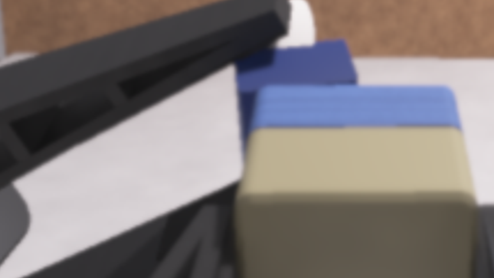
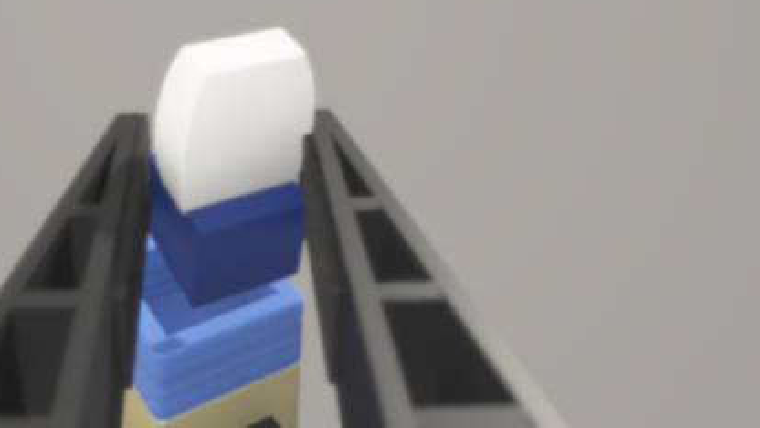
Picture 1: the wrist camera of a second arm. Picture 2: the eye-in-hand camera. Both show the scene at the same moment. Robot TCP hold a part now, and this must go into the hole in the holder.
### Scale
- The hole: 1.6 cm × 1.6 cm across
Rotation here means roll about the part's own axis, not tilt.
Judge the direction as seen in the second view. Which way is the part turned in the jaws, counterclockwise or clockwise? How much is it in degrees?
counterclockwise, 26°

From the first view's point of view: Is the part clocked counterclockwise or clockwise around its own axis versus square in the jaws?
clockwise
